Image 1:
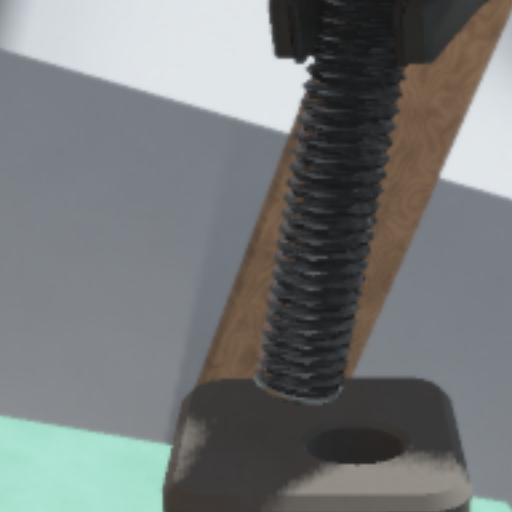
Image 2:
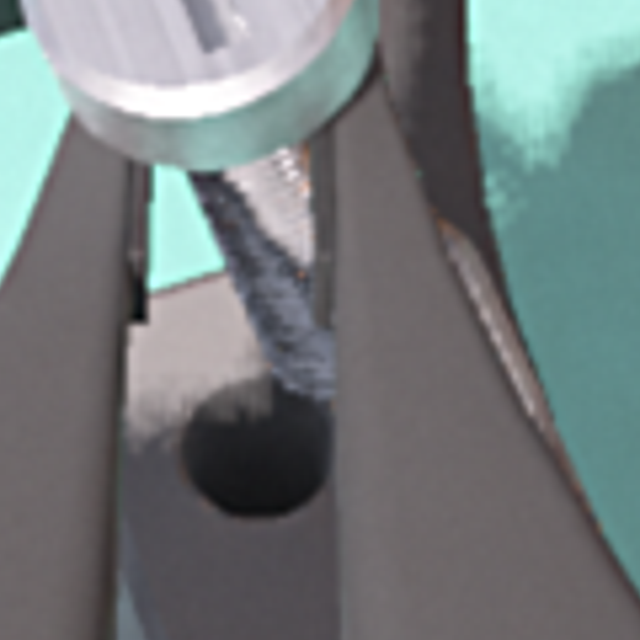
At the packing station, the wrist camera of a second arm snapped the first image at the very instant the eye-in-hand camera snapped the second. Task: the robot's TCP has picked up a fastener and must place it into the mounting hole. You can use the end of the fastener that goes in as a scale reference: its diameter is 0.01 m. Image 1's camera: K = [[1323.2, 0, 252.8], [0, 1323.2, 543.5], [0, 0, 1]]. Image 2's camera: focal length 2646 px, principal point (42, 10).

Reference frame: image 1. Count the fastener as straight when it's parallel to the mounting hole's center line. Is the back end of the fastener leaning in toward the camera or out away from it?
toward
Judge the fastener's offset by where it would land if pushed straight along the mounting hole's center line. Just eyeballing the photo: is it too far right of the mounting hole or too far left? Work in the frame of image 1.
It's too far left.
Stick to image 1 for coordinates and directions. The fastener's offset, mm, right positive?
-6.5 mm
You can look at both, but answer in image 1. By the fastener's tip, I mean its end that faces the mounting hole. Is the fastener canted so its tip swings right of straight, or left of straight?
Left
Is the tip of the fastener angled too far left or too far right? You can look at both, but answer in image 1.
Too far left
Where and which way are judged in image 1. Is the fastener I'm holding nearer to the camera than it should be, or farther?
It's nearer than it should be.
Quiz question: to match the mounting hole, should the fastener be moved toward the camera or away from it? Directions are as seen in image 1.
Away from it
